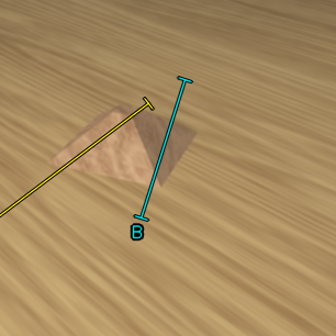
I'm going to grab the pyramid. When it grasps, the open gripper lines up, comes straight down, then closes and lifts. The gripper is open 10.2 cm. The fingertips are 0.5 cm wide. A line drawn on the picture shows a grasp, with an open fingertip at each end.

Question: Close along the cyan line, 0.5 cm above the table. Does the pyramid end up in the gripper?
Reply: No
